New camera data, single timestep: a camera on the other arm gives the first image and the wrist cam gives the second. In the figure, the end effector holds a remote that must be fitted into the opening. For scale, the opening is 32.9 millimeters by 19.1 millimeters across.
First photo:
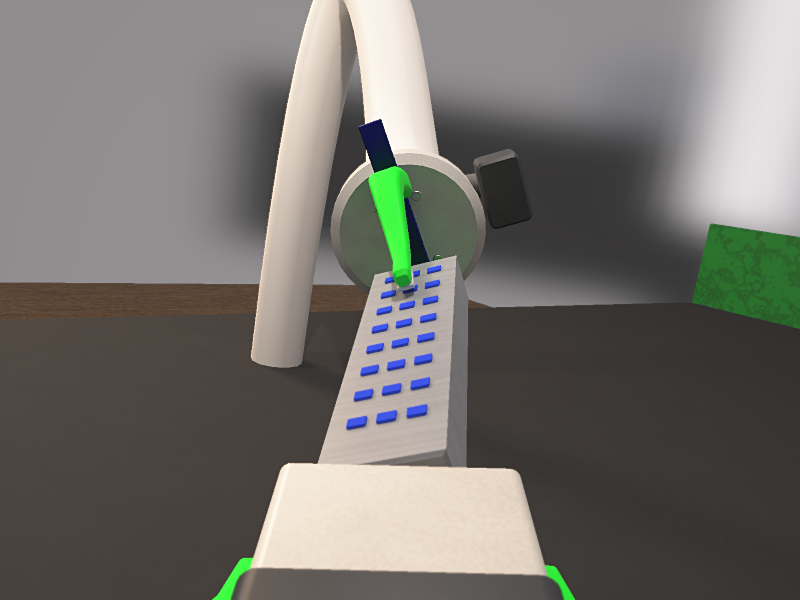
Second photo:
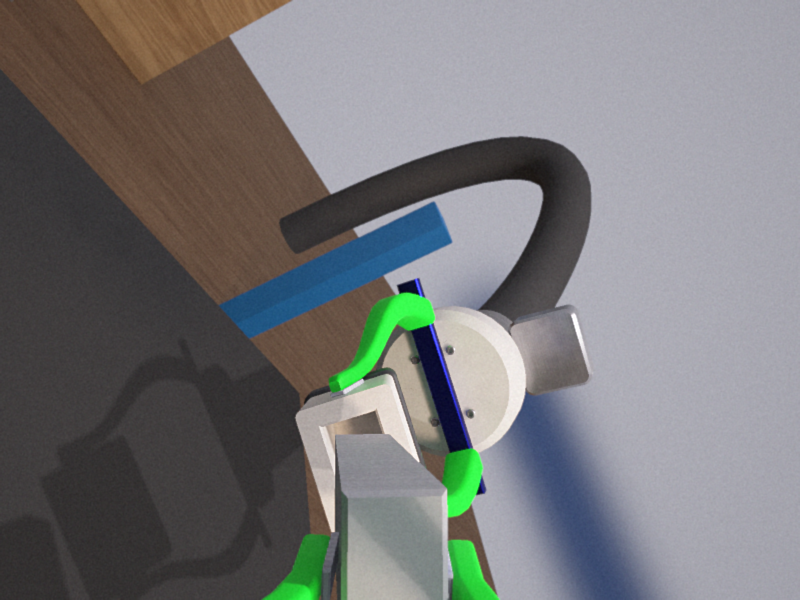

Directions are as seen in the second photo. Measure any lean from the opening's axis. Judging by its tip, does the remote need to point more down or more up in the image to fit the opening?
up

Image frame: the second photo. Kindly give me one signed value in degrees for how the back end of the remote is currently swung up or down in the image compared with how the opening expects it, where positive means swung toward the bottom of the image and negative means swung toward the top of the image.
-7°

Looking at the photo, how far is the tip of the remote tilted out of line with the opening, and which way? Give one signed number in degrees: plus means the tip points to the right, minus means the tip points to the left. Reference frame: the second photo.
-6°

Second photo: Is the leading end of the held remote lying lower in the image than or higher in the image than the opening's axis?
lower

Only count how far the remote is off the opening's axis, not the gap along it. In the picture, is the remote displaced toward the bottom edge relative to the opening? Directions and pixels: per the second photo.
Yes

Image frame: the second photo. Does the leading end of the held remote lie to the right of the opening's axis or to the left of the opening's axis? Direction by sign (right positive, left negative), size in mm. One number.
0.5

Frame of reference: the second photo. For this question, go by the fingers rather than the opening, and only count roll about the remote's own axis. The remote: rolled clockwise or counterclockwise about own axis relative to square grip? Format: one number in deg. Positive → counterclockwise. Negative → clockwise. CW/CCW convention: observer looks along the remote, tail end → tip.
3

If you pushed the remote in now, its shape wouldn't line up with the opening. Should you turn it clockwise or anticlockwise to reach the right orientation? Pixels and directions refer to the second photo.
Turn it anticlockwise.

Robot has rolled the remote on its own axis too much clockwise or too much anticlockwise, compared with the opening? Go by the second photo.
clockwise
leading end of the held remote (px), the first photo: (390, 493)
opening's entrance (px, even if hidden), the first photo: (398, 538)
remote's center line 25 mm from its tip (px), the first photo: (400, 426)
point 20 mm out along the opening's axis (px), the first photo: (399, 482)
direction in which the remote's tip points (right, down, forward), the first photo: [-0.09, 0.45, -0.89]
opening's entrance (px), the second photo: (363, 464)
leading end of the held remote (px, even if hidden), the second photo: (362, 483)
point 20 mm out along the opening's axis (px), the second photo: (359, 480)
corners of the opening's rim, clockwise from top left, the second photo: (322, 427), (375, 410), (403, 501), (351, 518)
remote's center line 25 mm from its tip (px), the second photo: (366, 496)
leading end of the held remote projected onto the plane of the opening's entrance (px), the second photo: (364, 470)
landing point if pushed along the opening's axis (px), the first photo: (388, 538)
